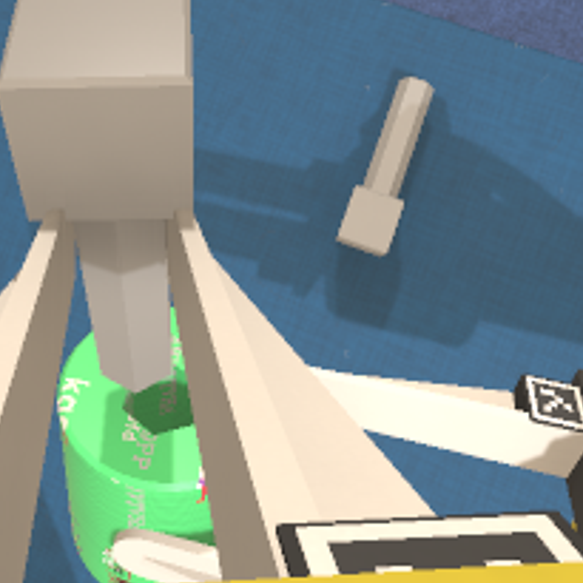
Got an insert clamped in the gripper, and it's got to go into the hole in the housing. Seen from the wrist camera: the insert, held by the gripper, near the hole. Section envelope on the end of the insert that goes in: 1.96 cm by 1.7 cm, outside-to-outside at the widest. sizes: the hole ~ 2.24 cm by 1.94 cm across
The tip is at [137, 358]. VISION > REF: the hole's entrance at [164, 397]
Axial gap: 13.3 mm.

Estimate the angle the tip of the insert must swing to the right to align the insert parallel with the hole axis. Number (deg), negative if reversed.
-2
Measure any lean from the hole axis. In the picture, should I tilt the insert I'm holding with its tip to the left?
Yes
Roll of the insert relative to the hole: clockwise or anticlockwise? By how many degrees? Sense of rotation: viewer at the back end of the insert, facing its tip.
Anticlockwise, 13 deg
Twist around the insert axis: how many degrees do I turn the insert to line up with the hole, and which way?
13°, clockwise
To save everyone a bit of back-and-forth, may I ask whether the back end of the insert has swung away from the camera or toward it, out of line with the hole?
Toward
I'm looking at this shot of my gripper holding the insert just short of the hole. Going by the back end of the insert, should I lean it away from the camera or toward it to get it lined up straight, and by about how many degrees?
Away from the camera, 11°
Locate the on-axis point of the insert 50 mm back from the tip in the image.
[123, 233]
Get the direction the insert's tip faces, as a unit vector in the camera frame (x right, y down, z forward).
[0.03, 0.70, 0.72]
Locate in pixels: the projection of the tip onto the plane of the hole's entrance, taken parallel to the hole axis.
[138, 392]
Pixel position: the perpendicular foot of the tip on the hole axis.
[164, 363]
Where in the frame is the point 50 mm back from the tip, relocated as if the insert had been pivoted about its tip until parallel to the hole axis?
[134, 199]
